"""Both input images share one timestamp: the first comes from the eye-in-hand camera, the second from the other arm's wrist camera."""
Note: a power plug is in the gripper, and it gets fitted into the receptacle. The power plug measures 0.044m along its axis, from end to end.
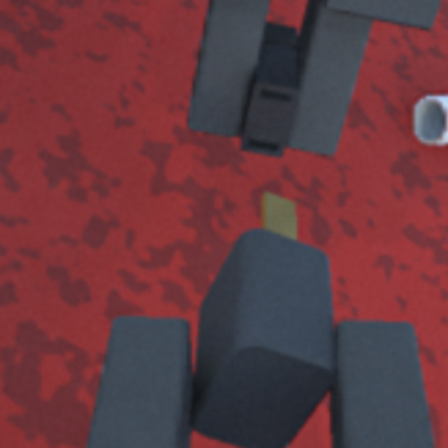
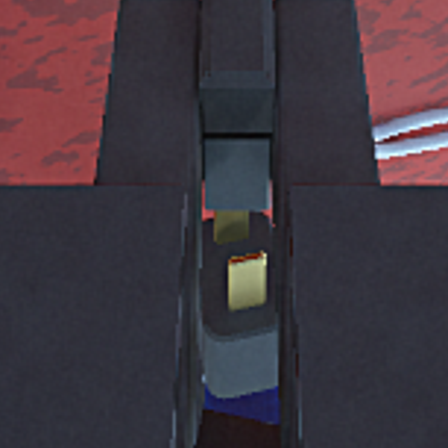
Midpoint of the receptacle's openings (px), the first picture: [269, 121]
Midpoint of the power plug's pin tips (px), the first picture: [264, 223]
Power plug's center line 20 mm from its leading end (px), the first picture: [263, 294]
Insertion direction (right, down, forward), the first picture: [0.01, -0.58, 0.82]
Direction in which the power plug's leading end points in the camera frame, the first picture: [0.01, -0.58, 0.82]
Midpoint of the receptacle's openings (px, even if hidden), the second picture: [237, 155]
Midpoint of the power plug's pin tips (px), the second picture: [239, 224]
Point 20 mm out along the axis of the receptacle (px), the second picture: [237, 222]
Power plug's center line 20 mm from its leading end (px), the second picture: [238, 277]
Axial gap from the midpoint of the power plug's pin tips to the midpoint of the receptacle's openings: 29 mm
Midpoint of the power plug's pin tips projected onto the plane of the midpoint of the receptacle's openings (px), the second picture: [239, 128]
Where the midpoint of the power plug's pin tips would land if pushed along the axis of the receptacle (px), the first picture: [266, 139]

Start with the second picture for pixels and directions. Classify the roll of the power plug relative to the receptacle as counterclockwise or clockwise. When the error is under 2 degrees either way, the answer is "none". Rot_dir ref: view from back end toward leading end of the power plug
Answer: Clockwise

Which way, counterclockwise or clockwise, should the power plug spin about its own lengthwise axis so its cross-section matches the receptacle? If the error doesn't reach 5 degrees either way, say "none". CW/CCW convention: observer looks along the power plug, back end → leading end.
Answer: Counterclockwise

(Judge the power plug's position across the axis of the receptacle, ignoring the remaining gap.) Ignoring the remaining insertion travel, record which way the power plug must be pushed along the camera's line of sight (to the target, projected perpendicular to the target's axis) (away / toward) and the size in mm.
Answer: Toward, 5 mm

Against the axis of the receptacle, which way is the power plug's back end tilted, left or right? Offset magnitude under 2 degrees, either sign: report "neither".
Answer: neither

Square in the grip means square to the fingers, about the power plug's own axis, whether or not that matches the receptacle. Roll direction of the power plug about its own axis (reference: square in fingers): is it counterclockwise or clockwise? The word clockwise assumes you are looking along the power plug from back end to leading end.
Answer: Clockwise

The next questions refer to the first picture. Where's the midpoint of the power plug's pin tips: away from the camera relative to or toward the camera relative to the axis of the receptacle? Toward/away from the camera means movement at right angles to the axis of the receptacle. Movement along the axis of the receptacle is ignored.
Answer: Away

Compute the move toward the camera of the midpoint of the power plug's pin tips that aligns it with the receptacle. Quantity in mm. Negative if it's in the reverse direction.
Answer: 5
